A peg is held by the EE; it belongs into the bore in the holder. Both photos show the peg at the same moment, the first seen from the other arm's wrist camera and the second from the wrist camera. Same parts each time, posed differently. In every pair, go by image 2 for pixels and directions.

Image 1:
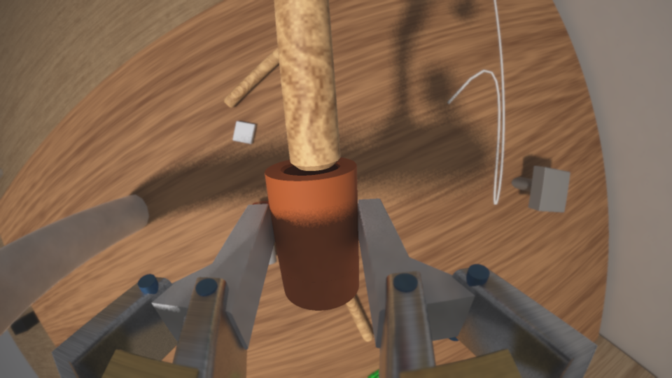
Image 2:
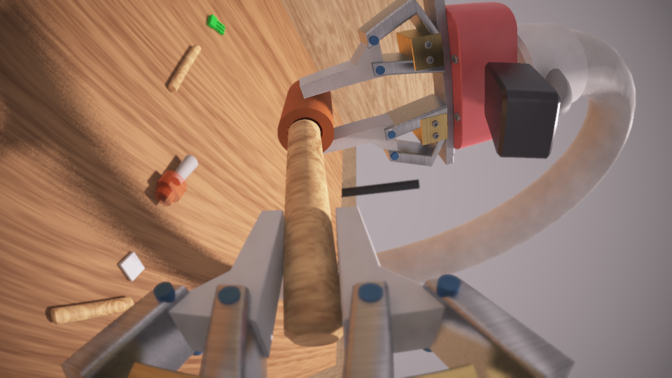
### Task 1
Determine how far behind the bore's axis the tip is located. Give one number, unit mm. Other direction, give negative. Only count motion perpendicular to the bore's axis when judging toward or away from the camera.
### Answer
-1.5
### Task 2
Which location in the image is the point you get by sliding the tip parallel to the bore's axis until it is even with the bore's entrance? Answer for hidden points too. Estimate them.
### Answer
(304, 130)
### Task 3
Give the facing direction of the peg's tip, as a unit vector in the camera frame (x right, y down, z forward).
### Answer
[-0.11, -0.66, 0.74]

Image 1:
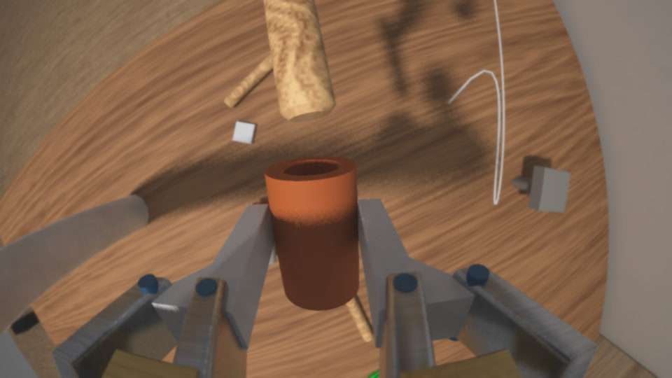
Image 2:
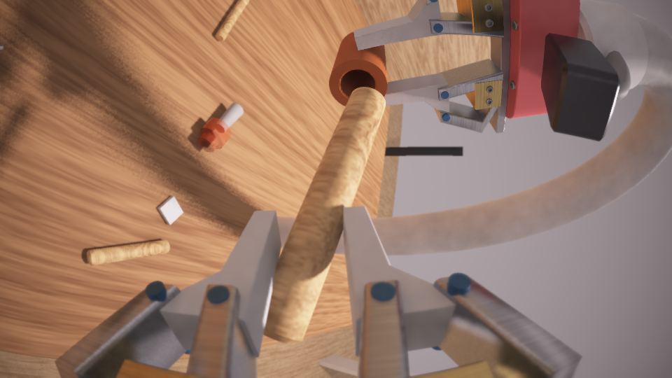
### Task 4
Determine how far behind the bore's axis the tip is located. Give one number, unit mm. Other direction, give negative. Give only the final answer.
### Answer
-3.2
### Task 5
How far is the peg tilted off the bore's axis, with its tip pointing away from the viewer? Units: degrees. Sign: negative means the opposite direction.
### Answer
-12
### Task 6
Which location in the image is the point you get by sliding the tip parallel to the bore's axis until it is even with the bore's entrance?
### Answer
(370, 81)
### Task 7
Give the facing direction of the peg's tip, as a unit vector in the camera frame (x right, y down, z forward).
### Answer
[0.33, -0.84, 0.43]

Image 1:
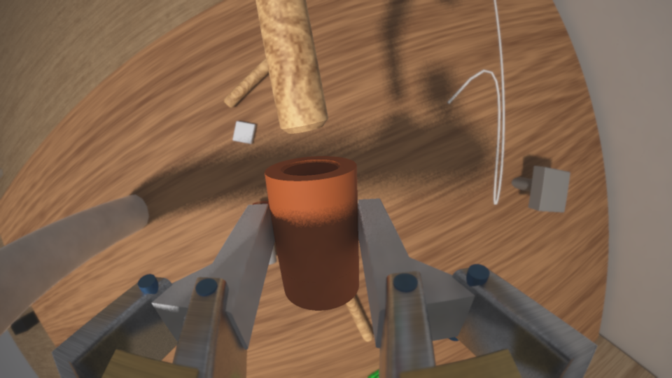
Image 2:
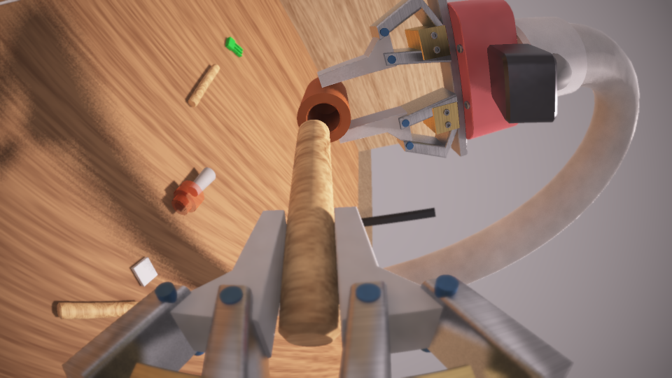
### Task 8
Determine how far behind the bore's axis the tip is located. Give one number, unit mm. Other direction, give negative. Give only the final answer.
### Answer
3.1
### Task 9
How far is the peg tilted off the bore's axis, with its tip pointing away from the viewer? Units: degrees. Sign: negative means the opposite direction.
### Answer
-6
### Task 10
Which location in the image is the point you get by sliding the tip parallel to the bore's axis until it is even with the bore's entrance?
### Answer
(315, 123)
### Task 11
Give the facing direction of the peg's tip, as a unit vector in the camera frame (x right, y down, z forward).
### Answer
[-0.05, -0.66, 0.75]

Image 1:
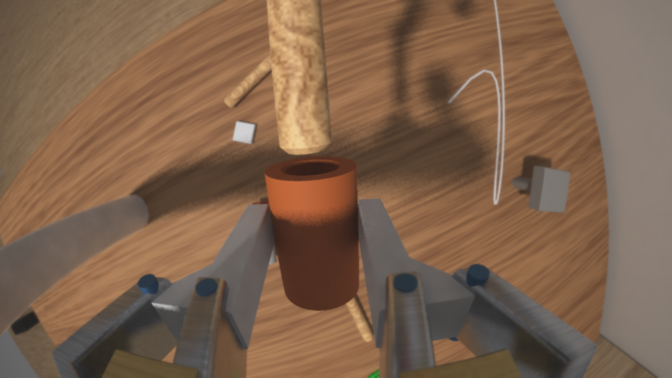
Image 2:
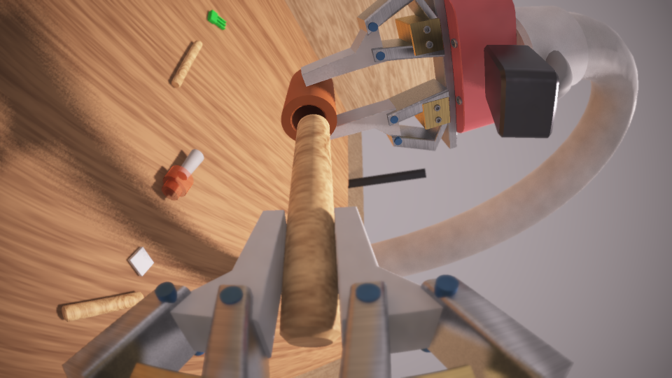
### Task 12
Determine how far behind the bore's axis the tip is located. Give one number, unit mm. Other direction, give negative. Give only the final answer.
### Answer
-0.3
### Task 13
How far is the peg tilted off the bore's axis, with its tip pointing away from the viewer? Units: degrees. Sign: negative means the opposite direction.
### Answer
-1
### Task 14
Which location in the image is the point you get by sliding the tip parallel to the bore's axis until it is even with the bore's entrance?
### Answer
(313, 120)
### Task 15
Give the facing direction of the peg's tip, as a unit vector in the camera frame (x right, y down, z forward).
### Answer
[-0.05, -0.70, 0.71]
